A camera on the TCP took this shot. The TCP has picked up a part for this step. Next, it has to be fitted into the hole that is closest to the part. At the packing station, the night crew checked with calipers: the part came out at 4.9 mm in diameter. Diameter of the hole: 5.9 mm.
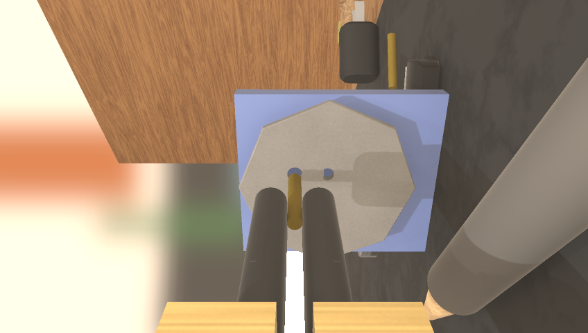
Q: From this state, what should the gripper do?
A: It's lined up and straight, so guide it straight in.
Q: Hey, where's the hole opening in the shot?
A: [294, 174]
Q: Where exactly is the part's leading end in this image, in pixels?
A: [294, 179]
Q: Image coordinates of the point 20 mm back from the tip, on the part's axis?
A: [294, 205]
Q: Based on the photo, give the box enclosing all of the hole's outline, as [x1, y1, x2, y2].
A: [287, 167, 302, 181]
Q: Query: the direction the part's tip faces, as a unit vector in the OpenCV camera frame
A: [0.00, -0.42, 0.91]
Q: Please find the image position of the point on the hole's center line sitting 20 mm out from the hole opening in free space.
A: [294, 199]
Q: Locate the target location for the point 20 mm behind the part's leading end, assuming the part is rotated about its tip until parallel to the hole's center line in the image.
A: [294, 205]
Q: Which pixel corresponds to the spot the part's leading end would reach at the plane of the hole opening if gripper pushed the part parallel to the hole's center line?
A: [294, 175]
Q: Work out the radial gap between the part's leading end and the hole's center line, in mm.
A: 0
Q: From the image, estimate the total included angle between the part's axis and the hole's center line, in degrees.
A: 0.2
